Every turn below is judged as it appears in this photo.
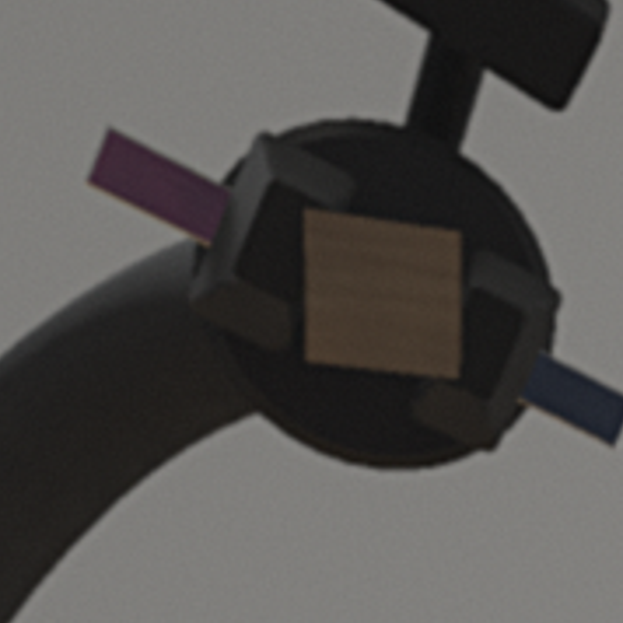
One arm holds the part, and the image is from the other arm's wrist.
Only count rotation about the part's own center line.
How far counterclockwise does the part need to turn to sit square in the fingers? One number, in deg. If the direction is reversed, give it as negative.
-21

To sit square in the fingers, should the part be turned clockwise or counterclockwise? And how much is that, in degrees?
21 degrees clockwise
